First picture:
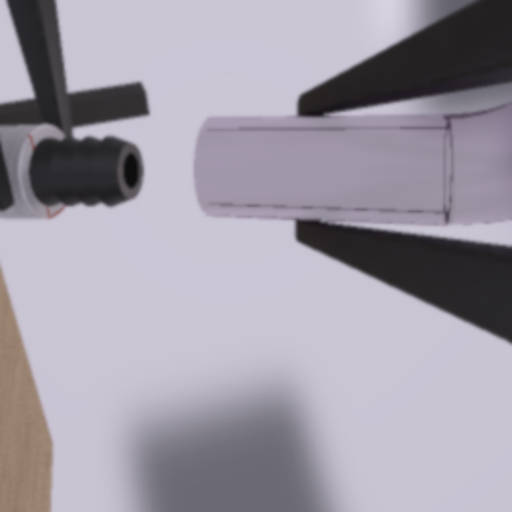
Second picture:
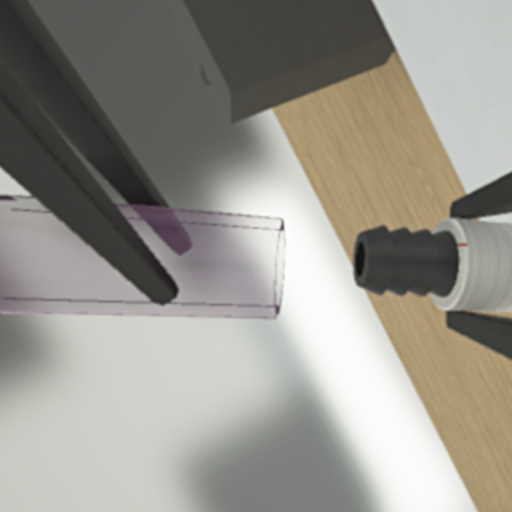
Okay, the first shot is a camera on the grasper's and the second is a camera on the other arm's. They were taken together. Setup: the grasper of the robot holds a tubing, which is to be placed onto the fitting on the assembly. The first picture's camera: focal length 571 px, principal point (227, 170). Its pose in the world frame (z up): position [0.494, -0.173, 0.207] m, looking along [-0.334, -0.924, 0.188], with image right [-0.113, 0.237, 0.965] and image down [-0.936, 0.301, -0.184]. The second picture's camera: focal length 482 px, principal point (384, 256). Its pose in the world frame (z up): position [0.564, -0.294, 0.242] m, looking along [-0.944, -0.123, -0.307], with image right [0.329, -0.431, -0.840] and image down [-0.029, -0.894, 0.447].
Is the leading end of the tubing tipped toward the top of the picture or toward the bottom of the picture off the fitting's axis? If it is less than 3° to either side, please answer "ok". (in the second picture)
ok

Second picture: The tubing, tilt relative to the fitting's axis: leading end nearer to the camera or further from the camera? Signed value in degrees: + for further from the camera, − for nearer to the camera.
-1

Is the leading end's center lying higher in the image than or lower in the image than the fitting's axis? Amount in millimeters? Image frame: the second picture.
lower, 3.1 mm

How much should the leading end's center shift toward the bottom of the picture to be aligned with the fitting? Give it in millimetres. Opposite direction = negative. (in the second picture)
-3.1

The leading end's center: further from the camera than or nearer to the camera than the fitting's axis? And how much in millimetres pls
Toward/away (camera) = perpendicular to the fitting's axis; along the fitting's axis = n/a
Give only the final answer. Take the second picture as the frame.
further, 0.2 mm
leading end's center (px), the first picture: (210, 166)
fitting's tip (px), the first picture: (131, 170)
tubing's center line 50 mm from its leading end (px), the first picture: (433, 170)
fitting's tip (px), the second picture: (360, 259)
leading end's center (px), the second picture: (279, 268)
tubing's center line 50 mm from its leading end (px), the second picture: (28, 254)
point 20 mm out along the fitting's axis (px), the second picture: (277, 254)
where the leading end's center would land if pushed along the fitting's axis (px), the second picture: (359, 271)
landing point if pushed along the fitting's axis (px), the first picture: (136, 167)
